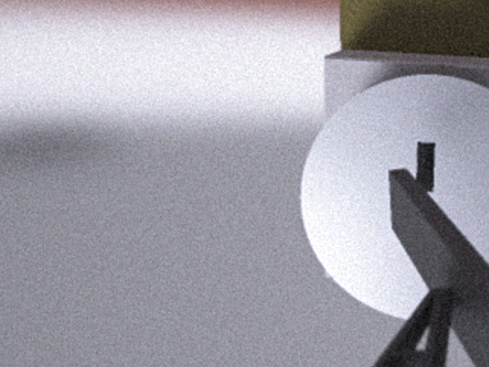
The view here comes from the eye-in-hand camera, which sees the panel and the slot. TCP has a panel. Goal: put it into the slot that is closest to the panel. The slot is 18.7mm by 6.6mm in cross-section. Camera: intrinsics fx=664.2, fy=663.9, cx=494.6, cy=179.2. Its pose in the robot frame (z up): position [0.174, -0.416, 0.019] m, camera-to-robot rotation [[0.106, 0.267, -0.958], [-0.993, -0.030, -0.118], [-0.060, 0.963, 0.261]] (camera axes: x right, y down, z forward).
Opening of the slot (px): (425, 167)
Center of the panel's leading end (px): (398, 198)
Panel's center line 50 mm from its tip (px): (450, 270)
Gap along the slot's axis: 56.1 mm
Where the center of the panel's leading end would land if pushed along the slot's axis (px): (418, 153)
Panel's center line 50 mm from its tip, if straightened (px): (368, 267)
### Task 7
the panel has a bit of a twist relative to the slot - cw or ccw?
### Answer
ccw
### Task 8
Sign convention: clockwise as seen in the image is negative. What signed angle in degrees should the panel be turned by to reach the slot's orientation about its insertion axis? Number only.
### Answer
-4
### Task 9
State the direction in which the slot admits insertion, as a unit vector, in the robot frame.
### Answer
[-1.00, -0.09, 0.00]
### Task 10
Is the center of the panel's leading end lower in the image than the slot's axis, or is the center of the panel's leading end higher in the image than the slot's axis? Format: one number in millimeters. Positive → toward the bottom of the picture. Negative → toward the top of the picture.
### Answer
-5.3
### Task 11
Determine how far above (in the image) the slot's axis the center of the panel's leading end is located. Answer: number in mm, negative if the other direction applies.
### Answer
5.3
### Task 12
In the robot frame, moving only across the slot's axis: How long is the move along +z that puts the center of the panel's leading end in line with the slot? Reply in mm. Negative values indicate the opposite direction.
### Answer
5.1
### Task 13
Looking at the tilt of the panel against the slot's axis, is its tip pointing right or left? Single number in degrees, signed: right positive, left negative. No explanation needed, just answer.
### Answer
-20
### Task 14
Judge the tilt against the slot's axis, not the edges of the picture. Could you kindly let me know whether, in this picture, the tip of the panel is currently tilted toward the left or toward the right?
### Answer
The tip is tilted toward the left.
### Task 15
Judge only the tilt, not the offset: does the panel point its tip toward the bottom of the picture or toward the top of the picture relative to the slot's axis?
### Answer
Up
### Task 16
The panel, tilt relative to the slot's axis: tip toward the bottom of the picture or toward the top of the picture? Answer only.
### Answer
Up
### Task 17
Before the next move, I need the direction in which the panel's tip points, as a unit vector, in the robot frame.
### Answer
[-0.97, 0.25, -0.02]
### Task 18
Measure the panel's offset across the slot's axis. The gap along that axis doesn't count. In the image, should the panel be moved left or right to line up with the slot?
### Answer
Right
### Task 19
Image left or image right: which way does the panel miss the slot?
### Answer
Image left
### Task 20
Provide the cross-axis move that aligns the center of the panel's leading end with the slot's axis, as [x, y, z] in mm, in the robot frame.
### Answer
[0.3, -2.7, 5.1]
